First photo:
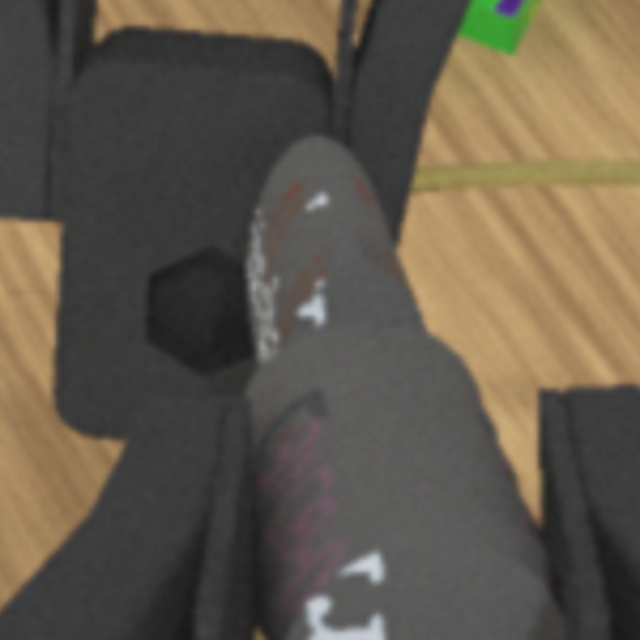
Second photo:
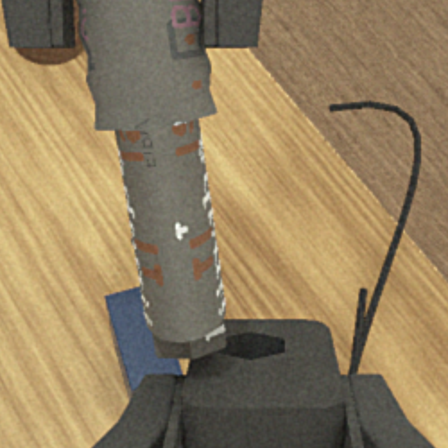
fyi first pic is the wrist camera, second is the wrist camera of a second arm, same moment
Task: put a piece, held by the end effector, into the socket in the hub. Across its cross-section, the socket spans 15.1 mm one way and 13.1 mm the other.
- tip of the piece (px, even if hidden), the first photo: (313, 264)
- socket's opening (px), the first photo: (208, 312)
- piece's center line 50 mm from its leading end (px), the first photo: (375, 489)
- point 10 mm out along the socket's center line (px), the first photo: (200, 349)
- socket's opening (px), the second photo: (250, 345)
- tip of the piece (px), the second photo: (191, 345)
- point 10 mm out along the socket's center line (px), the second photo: (250, 295)
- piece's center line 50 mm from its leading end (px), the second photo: (148, 68)
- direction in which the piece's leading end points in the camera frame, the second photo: [0.12, 0.97, 0.22]
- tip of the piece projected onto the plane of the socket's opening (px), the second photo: (191, 359)
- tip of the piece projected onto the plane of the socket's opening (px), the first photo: (314, 255)

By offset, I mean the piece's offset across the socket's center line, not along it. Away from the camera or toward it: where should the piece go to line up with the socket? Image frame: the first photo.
Away from it

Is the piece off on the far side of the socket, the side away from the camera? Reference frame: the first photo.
No

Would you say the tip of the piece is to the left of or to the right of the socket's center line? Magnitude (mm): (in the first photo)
right, 10 mm

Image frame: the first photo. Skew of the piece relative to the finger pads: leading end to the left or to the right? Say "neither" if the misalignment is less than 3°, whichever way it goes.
left

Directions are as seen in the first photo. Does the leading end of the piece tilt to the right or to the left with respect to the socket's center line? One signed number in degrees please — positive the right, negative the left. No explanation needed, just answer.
-7

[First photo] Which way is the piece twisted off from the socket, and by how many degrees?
Counterclockwise, 7°
